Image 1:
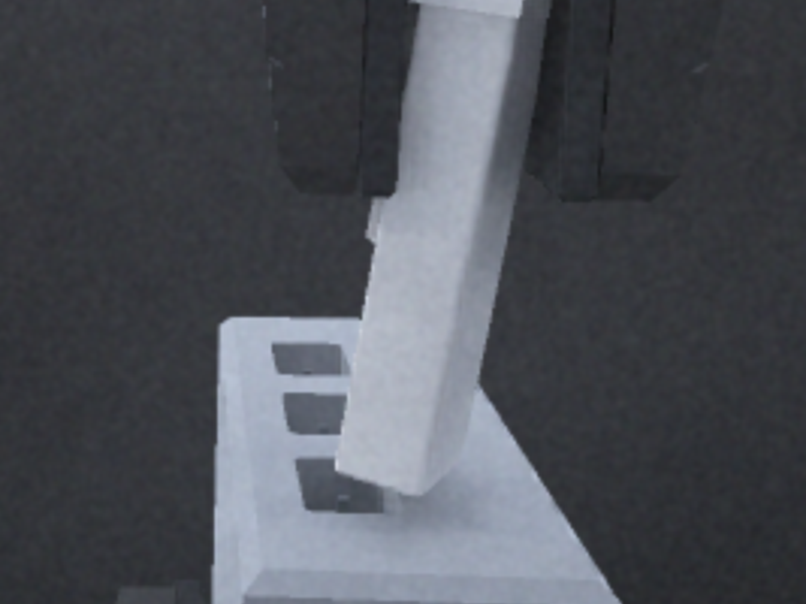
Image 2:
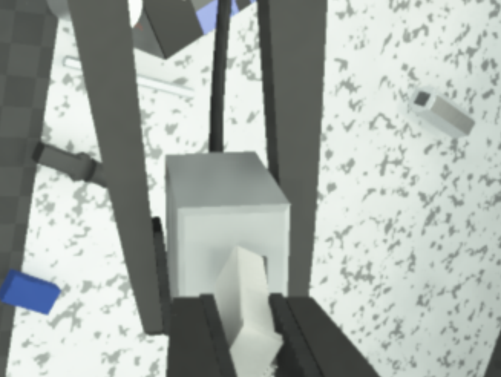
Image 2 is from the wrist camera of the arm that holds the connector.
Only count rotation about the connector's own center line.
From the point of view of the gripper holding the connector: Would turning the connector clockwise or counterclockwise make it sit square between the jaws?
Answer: counterclockwise
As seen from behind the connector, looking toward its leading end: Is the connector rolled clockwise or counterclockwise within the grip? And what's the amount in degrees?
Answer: clockwise, 24°
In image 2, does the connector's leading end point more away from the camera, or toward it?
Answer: away
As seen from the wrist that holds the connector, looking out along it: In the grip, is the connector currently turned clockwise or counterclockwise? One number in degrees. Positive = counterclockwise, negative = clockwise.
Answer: -24
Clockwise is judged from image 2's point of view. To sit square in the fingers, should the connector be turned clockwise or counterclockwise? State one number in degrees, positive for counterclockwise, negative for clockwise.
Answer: +24
